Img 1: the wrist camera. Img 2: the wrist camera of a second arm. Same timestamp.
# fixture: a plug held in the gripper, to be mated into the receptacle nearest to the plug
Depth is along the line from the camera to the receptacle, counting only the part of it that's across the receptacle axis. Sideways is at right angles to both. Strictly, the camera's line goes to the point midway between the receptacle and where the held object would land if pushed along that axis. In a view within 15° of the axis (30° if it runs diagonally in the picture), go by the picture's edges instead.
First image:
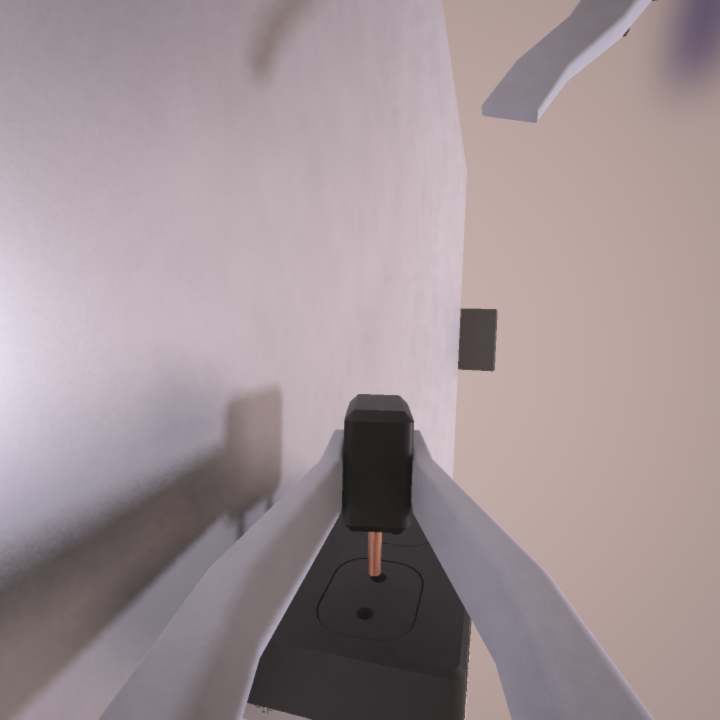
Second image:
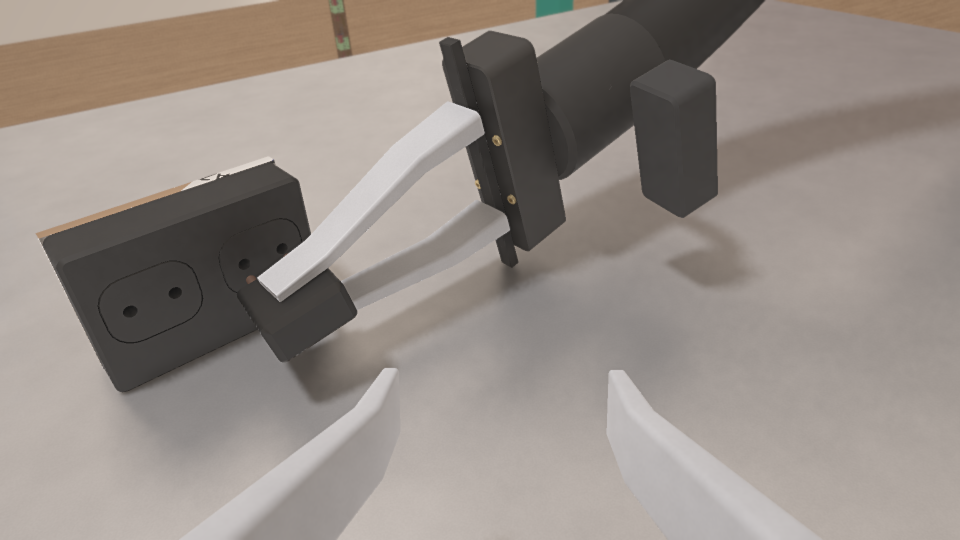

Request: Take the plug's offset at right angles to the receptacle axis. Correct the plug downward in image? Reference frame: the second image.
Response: No
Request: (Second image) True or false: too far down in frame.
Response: True
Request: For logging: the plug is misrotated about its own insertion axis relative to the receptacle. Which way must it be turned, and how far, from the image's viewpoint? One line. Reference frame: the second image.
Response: clockwise 13.4 degrees
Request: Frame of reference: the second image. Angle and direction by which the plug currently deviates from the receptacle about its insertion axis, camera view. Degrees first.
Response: 13.4° counterclockwise
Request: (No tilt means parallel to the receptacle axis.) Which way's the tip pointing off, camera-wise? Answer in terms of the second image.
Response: Away from the camera.
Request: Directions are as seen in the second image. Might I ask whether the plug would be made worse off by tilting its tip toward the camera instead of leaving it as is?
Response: No
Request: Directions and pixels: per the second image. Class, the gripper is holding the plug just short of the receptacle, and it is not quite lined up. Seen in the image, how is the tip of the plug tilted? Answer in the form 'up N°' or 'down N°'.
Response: up 5.8°
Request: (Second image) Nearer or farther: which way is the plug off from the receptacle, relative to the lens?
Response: Nearer
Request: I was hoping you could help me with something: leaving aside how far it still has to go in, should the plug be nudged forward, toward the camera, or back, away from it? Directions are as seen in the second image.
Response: back
